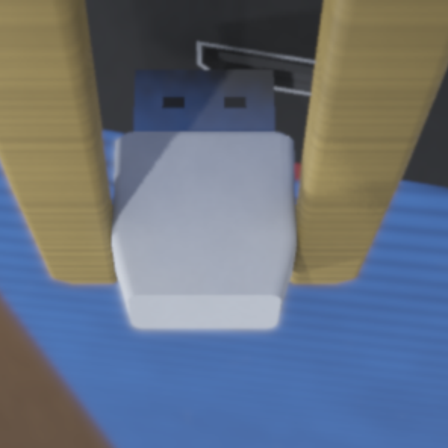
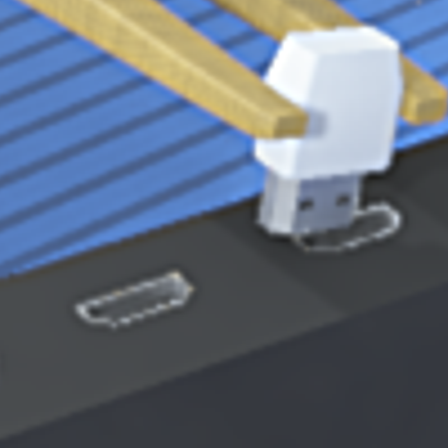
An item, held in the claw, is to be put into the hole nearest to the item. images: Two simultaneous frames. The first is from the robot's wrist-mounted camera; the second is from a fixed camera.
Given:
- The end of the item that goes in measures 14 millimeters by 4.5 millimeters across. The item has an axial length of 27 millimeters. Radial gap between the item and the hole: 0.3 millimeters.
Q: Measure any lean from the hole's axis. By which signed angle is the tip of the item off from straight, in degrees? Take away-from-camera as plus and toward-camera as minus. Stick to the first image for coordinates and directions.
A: +5°

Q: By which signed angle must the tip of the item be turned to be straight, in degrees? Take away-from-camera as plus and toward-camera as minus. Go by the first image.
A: -5°

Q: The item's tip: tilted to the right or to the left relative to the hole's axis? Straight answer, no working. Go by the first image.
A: Left

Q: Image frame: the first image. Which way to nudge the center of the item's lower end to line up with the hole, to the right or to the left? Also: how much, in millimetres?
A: Right, 6.4 mm

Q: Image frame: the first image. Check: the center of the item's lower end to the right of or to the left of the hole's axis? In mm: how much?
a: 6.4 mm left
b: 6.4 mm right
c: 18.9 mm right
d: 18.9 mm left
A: a

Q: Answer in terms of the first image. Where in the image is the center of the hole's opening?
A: (270, 71)

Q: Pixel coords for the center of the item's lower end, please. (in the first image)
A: (204, 82)

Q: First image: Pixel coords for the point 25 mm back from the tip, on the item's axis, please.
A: (204, 297)

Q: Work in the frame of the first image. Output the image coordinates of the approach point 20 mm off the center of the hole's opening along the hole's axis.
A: (234, 241)

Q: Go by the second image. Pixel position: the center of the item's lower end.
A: (310, 224)

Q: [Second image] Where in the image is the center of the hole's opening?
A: (350, 230)

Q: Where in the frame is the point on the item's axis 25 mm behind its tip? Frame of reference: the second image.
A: (340, 51)

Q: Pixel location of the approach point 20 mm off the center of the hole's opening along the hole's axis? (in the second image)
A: (356, 103)

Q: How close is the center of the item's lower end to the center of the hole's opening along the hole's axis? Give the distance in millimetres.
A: 2.9 mm

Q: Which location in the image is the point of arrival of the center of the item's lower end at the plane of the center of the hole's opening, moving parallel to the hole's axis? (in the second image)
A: (309, 242)

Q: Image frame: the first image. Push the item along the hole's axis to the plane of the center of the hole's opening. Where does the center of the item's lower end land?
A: (209, 59)

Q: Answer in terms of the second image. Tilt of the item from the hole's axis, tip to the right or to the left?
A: Left

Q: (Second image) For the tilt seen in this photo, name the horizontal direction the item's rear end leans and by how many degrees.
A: Right, 7°
